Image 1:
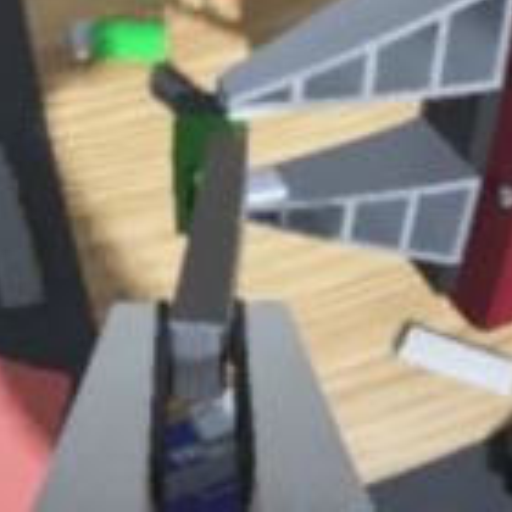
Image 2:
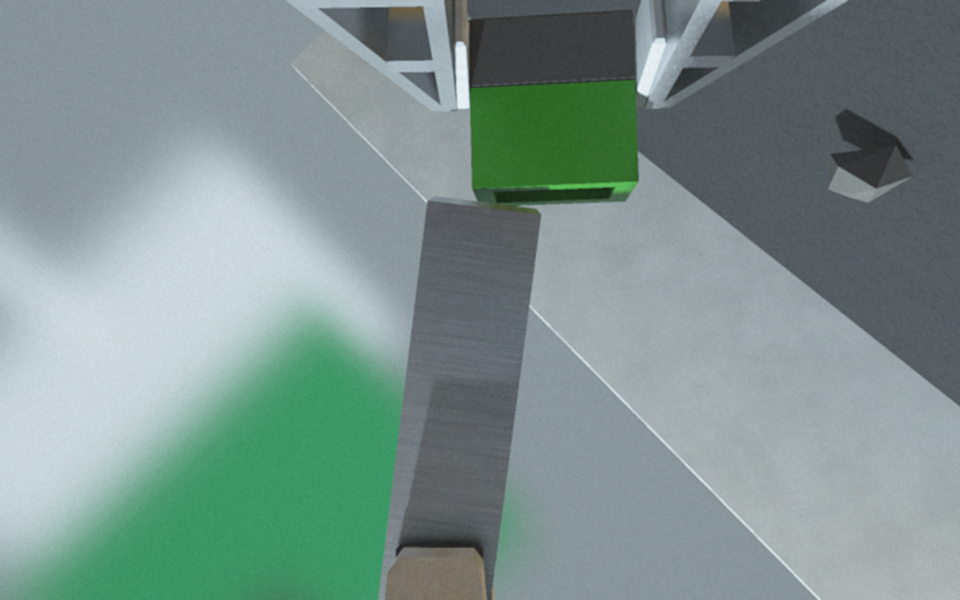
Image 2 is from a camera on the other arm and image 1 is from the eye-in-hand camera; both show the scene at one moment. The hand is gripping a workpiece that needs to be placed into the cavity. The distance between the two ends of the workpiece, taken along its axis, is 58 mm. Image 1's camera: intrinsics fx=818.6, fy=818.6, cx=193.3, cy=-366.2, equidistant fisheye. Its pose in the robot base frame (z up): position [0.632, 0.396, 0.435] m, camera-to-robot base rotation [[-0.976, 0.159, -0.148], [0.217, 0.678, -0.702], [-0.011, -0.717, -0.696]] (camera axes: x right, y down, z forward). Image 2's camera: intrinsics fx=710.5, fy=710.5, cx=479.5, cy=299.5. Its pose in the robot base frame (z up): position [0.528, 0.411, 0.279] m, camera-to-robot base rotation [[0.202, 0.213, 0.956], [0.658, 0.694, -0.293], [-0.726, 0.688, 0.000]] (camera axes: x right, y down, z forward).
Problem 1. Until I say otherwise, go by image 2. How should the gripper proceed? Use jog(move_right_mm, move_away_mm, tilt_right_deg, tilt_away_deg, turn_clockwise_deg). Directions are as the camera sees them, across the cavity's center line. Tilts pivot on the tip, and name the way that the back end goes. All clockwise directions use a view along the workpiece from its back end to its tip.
jog(9.7, 3.8, 9, -5, -1)
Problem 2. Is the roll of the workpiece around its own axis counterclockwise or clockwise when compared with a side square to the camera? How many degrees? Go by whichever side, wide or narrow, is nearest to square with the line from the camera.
4° counterclockwise
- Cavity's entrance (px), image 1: (209, 196)
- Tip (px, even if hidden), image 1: (229, 166)
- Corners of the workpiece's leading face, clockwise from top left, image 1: (214, 135), (245, 136), (244, 196), (213, 194)
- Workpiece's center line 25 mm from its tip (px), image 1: (218, 236)
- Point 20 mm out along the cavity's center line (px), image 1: (209, 264)
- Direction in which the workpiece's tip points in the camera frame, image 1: [0.11, 0.12, 0.99]
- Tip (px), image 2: (486, 204)
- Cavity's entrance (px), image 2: (553, 195)
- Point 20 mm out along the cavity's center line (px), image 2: (557, 331)
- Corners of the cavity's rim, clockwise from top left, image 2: (493, 191), (615, 186), (609, 199), (496, 203)
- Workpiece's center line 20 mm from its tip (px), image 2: (468, 343)
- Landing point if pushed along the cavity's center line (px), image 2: (486, 192)
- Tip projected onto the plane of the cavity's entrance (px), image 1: (229, 161)
